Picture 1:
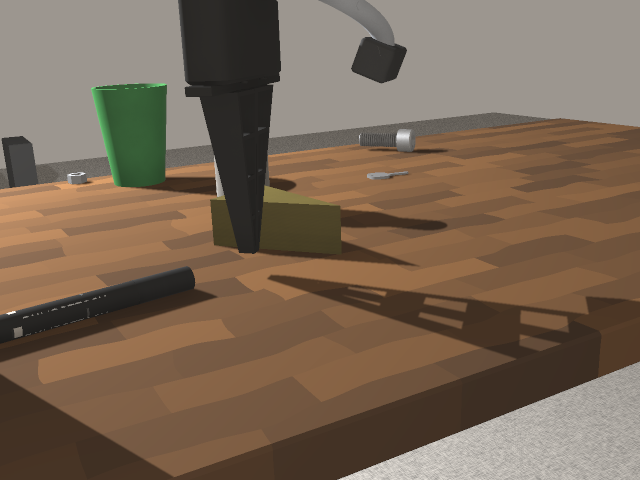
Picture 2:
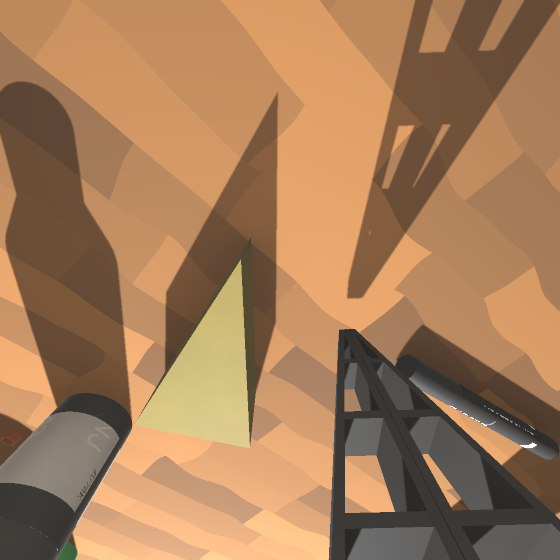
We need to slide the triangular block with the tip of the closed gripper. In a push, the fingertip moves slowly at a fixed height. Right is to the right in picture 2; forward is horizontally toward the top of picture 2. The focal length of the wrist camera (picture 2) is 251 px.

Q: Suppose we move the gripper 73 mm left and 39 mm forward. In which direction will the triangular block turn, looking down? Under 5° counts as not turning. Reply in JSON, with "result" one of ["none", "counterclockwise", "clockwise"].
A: {"result": "counterclockwise"}

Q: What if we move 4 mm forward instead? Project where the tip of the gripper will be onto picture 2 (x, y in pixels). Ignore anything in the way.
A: [347, 332]

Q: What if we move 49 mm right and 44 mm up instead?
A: [498, 404]
